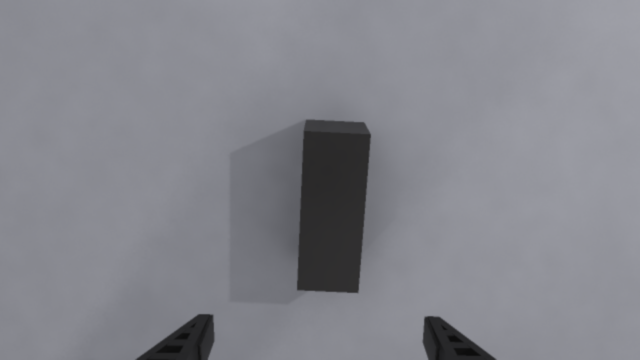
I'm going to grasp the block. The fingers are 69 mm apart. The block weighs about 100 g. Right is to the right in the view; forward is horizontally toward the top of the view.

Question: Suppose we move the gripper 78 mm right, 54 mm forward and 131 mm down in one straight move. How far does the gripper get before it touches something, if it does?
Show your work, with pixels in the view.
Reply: Path of the gripper's tip: (318, 328) to (461, 111)
Height above the table: 135 mm to 4 mm
After 120 mm, a finger hits the block at (365, 157).
Answer: About 120 mm

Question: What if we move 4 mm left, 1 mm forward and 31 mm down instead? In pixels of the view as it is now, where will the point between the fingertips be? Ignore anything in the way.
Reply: (308, 283)

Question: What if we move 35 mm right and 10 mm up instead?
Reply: (431, 346)
